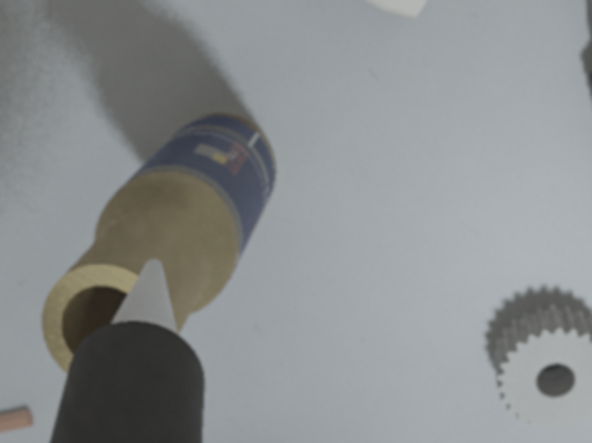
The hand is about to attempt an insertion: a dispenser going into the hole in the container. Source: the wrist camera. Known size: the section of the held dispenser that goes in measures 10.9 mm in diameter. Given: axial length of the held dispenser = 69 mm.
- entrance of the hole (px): [105, 329]
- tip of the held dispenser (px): [153, 266]
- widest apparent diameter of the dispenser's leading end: 17 px
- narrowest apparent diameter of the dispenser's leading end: 15 px
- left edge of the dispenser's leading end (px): [145, 266]
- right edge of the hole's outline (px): [150, 333]
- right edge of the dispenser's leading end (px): [162, 266]
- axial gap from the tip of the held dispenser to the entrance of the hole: 8.2 mm
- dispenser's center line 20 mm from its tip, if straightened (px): [116, 318]
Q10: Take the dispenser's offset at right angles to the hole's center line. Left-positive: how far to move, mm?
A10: 8.8 mm
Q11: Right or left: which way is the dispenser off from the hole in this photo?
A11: It's off to the right.
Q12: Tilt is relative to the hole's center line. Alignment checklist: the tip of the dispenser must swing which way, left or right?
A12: right
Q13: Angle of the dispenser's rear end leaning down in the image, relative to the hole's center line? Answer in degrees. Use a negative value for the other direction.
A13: 6
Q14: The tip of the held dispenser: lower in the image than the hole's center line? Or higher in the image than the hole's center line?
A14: higher
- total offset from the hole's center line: 15.4 mm
